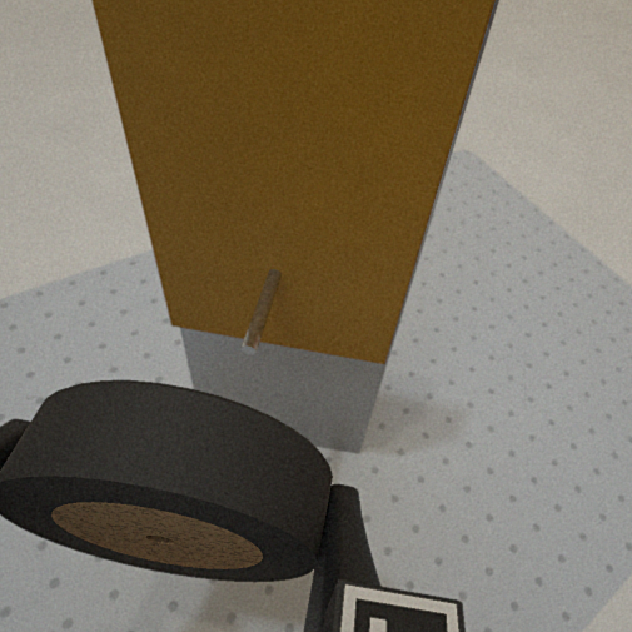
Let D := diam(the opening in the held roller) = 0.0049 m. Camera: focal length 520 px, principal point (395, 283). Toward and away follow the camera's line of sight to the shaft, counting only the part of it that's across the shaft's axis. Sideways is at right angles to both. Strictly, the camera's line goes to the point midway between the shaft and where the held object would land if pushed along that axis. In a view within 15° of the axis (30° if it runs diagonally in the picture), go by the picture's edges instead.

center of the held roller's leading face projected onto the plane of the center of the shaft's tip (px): (236, 336)
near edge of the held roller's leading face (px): (213, 391)
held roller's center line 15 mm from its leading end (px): (161, 539)
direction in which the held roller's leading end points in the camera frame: [0.10, -0.74, 0.67]
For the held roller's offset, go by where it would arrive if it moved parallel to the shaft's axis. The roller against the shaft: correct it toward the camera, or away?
away
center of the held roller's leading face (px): (193, 453)
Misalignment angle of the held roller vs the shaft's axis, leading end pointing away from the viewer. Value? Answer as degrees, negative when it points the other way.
-0.3
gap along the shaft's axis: 27 mm
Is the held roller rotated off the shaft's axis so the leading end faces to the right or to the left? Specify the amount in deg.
right, 0.3 degrees
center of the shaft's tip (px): (248, 350)
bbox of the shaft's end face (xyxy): [240, 346, 256, 355]
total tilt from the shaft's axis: 0.4 degrees
